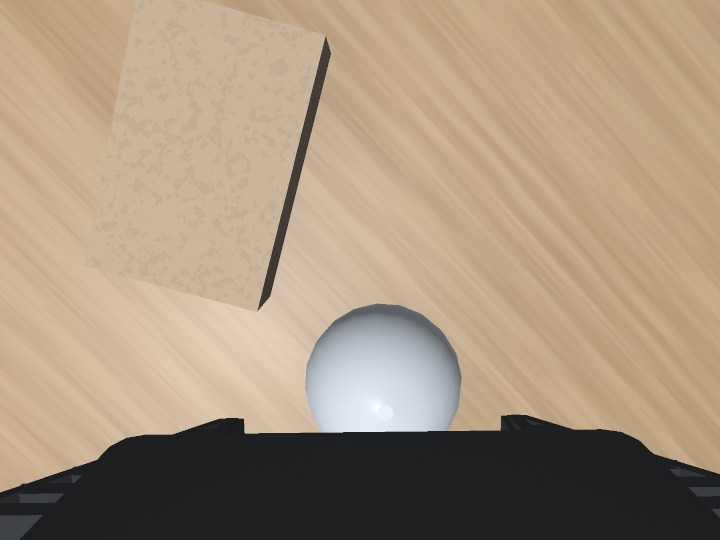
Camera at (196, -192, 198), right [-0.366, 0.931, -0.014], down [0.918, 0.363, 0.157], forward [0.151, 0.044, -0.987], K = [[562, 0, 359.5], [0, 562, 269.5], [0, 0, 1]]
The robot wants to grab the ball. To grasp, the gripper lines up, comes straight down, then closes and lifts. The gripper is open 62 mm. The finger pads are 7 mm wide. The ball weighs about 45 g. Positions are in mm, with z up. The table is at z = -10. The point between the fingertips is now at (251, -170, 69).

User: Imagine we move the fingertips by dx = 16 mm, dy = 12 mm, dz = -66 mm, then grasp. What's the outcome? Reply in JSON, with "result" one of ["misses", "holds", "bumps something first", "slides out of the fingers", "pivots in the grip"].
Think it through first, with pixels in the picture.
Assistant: Open fingertips: (298, 402) and (469, 400)
Their height above the table: 14 mm
Way in: clear.
The fingers overlap it by 37 mm from their tips.
Width at the pads: 48 mm
Once gripped, the pads press on it about 20° from head-on.
Weight: about 45 g
Center of mass: (383, 381), 12 mm horizontally from the middle of where it's gripped
The pads can hold that.
Answer: {"result": "holds"}

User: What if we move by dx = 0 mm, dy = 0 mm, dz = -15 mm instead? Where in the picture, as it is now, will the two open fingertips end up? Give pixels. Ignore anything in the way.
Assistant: (257, 406) and (487, 403)

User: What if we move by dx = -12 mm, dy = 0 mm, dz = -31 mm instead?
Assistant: (281, 349) and (492, 346)

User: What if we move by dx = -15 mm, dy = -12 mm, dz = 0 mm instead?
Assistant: (218, 361) and (478, 357)

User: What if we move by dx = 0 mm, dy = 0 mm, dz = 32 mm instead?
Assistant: (207, 508) and (541, 504)
